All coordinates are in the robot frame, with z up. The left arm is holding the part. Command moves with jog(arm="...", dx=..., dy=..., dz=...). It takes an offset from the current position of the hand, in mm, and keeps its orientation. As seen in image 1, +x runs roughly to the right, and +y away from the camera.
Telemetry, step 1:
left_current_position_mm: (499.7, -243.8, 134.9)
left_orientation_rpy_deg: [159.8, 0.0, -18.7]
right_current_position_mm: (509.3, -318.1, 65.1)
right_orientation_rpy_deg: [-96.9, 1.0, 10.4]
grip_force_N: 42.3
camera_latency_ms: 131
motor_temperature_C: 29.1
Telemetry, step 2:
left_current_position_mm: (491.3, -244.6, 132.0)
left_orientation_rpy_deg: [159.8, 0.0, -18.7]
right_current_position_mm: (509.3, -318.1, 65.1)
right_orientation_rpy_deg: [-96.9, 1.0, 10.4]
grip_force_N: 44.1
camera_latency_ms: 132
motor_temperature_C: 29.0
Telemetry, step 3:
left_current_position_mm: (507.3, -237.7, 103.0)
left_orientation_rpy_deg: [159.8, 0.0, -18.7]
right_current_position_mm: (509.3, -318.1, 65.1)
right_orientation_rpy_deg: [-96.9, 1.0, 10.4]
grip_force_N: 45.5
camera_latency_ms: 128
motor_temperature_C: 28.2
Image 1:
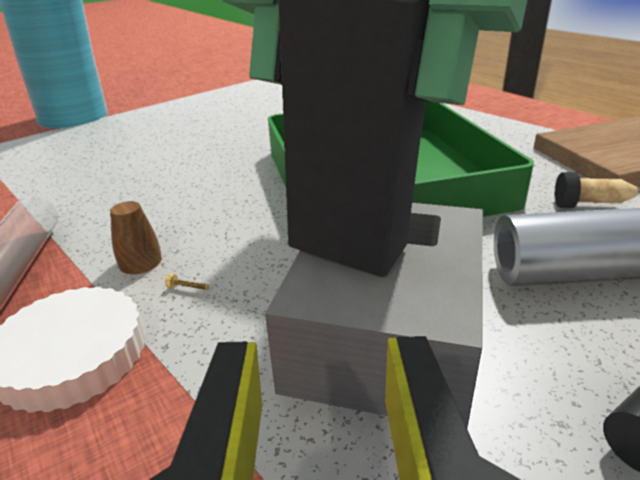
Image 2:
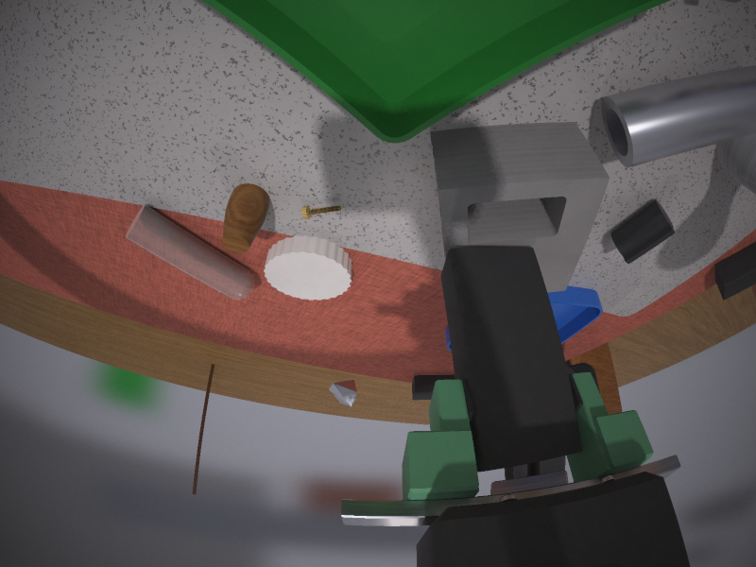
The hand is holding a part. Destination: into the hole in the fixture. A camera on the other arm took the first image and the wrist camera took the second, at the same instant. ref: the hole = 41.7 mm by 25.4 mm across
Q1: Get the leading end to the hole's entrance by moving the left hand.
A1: jog(arm="left", dx=15.0, dy=22.0, dz=-3.7)
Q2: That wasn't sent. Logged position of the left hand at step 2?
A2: (491.3, -244.6, 132.0)
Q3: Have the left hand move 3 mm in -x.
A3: jog(arm="left", dx=-3.0, dy=0.0, dz=0.0)
